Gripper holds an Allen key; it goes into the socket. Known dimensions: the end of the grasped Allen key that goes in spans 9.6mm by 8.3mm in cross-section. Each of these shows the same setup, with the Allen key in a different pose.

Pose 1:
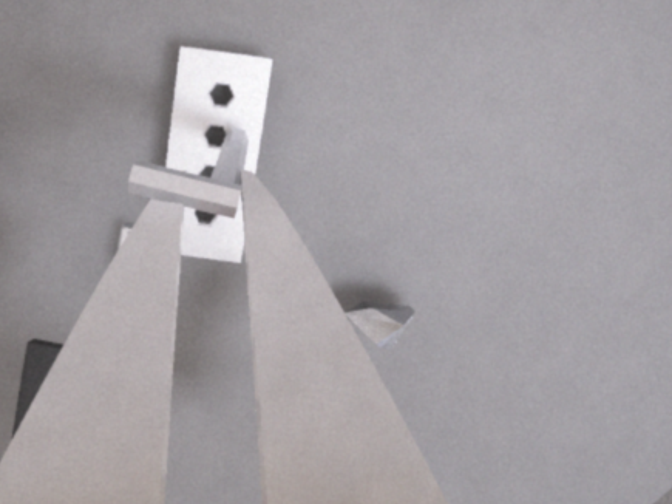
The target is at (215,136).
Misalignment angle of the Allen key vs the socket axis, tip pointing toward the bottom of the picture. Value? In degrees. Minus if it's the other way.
0

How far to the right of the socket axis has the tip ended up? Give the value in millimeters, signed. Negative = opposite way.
8.8
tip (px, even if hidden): (237,138)

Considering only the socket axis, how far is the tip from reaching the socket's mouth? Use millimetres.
Hard to tell when looking along the axis: probably 0 to 14 mm. A side view would help.

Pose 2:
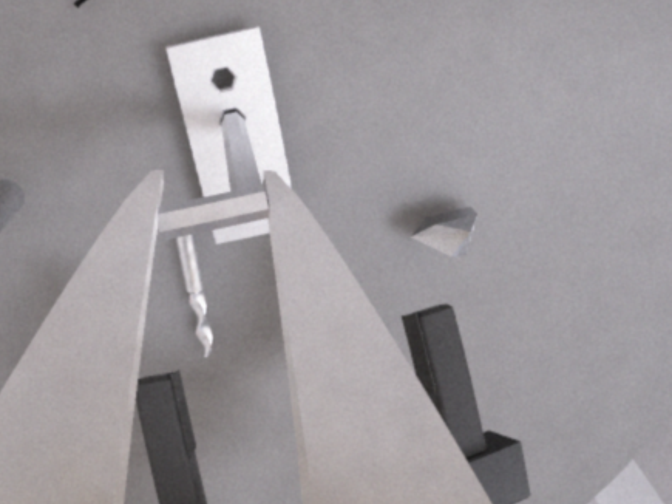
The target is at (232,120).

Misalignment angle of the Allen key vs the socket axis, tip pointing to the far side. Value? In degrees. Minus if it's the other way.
0

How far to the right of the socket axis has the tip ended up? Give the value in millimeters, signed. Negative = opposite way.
0.0
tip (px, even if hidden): (232,122)
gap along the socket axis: 3.2 mm

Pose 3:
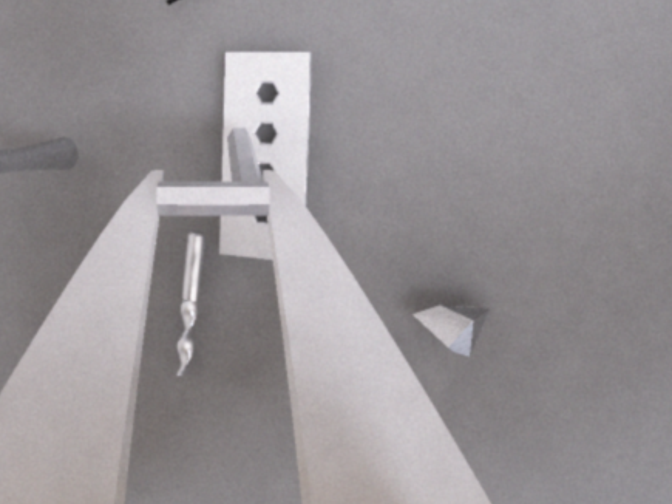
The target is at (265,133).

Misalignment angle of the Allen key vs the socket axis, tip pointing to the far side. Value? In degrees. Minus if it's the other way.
17
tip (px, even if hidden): (238,137)

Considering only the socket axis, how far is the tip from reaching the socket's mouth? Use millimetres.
Hard to tell when looking along the axis: probably 1 to 26 mm. A side view would help.

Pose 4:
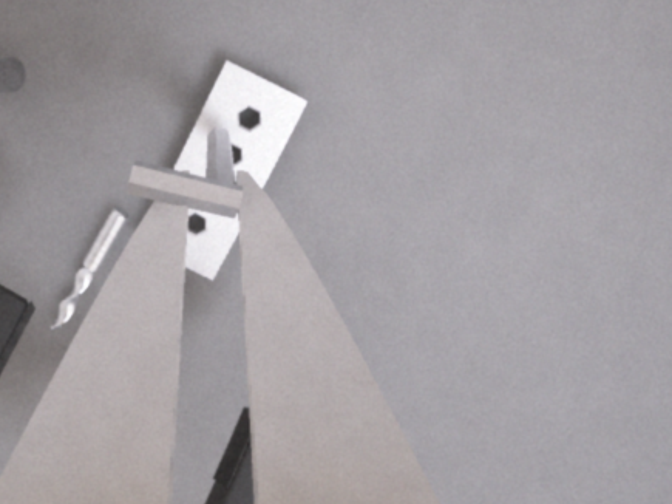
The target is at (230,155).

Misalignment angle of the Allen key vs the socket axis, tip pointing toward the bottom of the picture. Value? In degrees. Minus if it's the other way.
-3

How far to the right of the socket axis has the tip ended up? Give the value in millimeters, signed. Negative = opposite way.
-4.0
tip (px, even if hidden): (219,137)

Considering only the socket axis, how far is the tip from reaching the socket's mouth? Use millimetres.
Hard to tell when looking along the axis: probably 0 to 18 mm. A side view would help.

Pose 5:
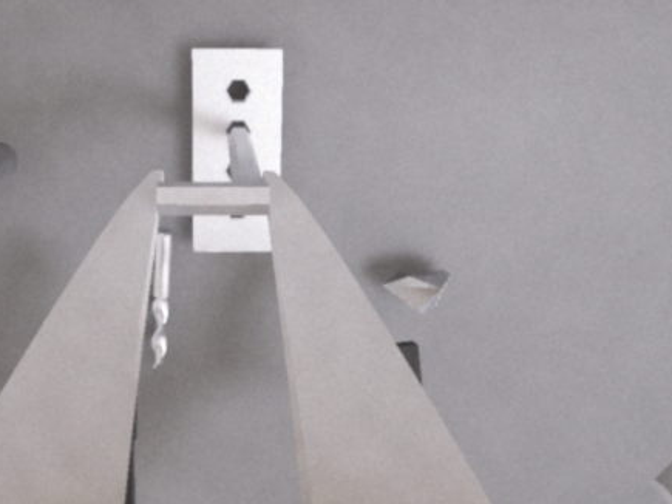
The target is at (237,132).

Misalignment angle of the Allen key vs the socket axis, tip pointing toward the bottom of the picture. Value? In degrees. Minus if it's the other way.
0

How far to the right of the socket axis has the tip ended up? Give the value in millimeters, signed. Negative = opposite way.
0.0
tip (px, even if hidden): (238,137)

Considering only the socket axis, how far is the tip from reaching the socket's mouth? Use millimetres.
Hard to tell when looking along the axis: probably 0 to 19 mm. A side view would help.
